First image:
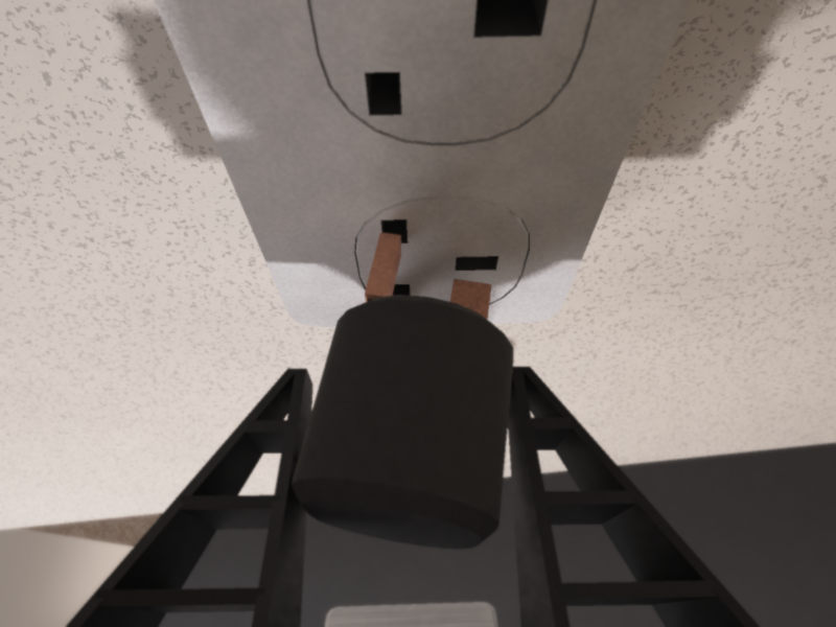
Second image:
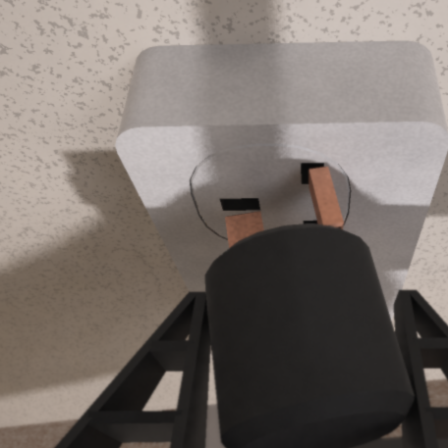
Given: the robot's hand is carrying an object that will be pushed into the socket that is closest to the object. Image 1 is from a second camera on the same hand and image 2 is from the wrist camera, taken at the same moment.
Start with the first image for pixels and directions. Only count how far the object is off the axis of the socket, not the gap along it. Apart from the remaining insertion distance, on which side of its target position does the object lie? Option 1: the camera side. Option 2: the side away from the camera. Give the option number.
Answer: 2

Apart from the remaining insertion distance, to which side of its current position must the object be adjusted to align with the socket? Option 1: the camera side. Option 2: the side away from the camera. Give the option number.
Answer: 1

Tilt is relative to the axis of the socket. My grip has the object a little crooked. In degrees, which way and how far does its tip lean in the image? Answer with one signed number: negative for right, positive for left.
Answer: -10°

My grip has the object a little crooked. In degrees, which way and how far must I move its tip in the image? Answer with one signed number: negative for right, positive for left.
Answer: 10°

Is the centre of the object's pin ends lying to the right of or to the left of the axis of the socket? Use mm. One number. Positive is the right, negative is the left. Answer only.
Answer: -1

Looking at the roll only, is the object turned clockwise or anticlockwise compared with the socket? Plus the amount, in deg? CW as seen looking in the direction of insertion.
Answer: clockwise, 1°
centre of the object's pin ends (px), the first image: [437, 280]
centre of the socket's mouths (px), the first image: [441, 264]
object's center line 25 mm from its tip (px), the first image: [417, 388]
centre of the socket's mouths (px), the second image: [272, 203]
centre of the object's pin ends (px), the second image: [276, 212]
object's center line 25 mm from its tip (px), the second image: [295, 311]
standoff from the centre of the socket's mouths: 3 mm
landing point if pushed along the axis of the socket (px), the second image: [276, 200]
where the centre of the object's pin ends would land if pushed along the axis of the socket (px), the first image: [436, 267]

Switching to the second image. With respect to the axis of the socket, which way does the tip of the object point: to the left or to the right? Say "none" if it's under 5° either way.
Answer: left

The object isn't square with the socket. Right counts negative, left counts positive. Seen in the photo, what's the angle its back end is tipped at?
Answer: -10°
